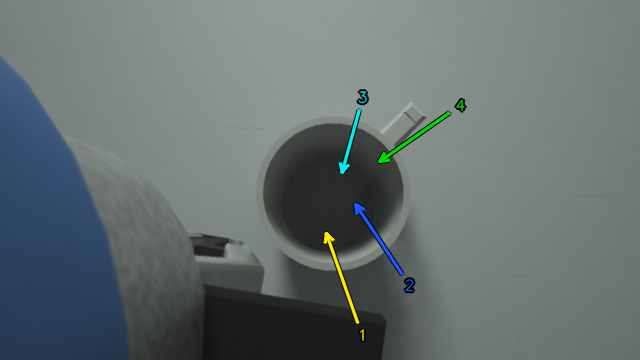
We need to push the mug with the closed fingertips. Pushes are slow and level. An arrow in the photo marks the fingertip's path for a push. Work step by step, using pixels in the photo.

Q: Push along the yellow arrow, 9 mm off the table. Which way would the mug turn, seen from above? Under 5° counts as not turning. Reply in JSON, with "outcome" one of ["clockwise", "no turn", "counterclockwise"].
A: Center of mass: (337, 193)
Path: (357, 322) to (326, 233)
Looking along the push, its line passes 14 mm left of the center of mass.
Pushing on the left turns it clockwise.
Answer: {"outcome": "clockwise"}
